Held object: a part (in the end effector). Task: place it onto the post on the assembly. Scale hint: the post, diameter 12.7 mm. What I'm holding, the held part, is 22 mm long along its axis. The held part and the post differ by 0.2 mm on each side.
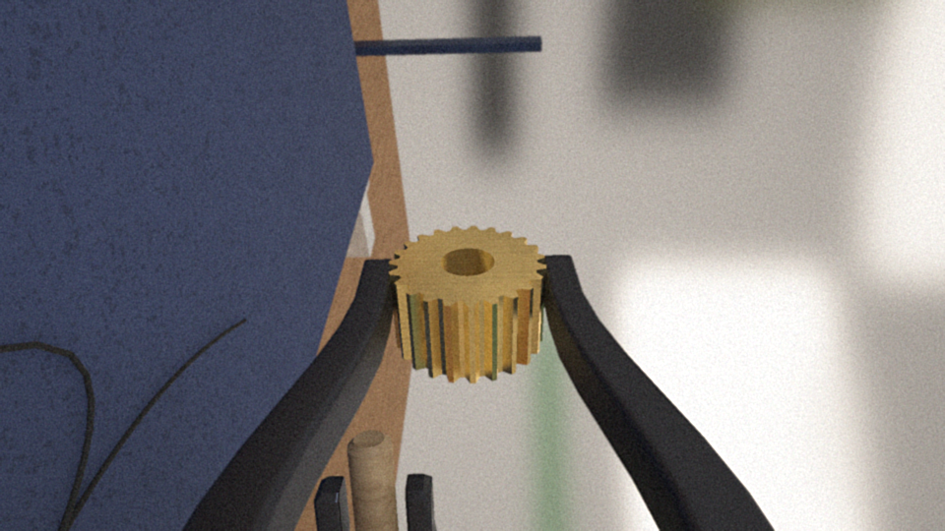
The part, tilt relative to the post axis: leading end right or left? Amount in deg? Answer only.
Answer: 1 deg right
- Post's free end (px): (369, 438)
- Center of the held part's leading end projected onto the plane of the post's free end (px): (472, 442)
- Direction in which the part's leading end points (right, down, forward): [0.02, 0.86, 0.52]
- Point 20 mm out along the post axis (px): (363, 375)
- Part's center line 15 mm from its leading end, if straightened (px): (467, 279)
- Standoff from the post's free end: 32.7 mm
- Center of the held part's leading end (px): (469, 333)

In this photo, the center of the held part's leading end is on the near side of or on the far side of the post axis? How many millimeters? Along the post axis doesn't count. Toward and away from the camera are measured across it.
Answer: 6.3 mm to the near side

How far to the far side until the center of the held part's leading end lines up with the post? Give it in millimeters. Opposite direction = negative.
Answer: 6.3
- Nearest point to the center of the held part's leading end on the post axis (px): (359, 332)
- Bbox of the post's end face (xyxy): [353, 430, 384, 447]
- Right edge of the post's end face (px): (384, 437)
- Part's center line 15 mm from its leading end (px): (468, 285)

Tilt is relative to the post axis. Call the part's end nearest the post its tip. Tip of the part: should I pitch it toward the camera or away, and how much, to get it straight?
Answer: Toward, 14°

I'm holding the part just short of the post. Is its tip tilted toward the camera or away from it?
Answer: Away from the camera.
